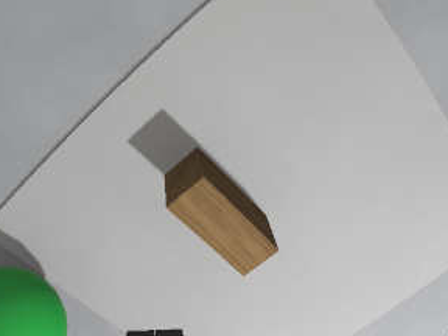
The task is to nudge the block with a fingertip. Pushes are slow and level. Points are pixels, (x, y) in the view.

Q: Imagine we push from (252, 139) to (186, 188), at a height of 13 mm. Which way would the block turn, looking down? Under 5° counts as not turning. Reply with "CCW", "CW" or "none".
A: CCW

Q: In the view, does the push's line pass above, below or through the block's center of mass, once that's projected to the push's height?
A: Above it

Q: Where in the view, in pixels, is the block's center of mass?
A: (221, 212)
